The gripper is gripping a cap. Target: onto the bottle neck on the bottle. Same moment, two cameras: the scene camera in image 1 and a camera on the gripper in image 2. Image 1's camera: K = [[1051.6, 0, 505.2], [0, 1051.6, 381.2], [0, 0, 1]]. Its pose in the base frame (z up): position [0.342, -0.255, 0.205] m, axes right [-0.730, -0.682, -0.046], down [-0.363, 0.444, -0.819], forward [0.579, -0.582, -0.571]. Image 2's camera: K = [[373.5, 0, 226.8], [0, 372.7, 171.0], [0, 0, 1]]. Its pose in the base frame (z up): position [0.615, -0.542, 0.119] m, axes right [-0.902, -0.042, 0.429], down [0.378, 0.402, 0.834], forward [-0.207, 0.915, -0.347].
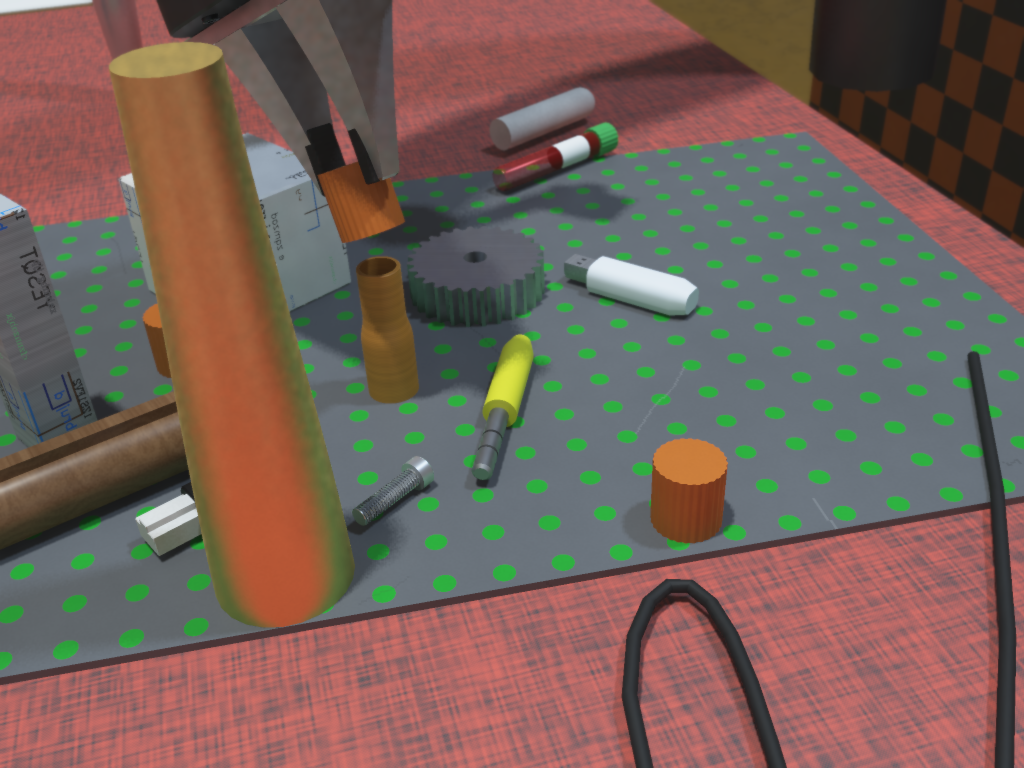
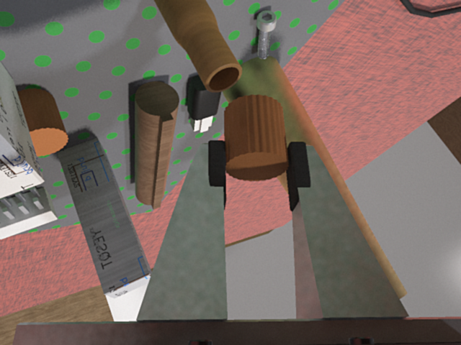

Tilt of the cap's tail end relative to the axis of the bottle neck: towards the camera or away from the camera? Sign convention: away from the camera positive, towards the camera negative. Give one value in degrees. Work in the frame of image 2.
-12
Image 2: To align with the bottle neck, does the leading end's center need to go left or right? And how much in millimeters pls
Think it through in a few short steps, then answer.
Leading end at [253, 113], bottle neck at [224, 79]
Gap along the axis ≈ 14.6 mm
Pushed straight on, it lands at [234, 81]
Its miss has a component of 8.0 px right
Scale that way ≈ 2.88 px/mm
Offset = 8.0 / 2.88 = 2.8 mm
Answer: left, 2.8 mm
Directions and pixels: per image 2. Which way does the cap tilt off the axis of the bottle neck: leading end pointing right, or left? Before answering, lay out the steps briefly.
Leading end at [253, 113]
20 mm back along its center line: [256, 164]
If it were straight, that would be at [281, 161]
The difference has a component of 23.1 px left
At about 3.14 px/mm, that's 23.1 / 3.14 = 7.4 mm
Its tail end leans asin(7.4 / 20) = 22° that way, so its leading end points right
Answer: right
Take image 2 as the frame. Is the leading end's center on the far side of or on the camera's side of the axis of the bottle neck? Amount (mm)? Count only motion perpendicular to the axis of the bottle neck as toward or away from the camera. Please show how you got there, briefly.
Image 2: leading end at [253, 113], bottle neck at [224, 79]
Image 1: leading end at [373, 232], bottle neck at [378, 266]
Let g be the gap along the axis, d the offset away from image 2's camera, and s the offset to the right in image 2
s ≈ 2.8 mm
In image 2 it looks 14.7 mm out along the axis: 0.84 g + 0.54 d - 0.01 s = 14.7
In image 1 it looks 10.5 mm out along the axis: 0.88 g - 0.4 d - 0.25 s = 10.5
Solving: g = 14.7 mm, d = 4.4 mm
Answer: far side, 4.4 mm
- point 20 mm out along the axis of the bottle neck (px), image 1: [370, 208]
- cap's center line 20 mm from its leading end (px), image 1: [351, 168]
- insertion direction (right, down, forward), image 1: [0.05, 0.82, 0.57]
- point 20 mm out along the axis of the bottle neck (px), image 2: [250, 124]
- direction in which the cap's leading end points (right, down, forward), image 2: [-0.02, -0.89, 0.45]
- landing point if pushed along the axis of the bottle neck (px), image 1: [379, 274]
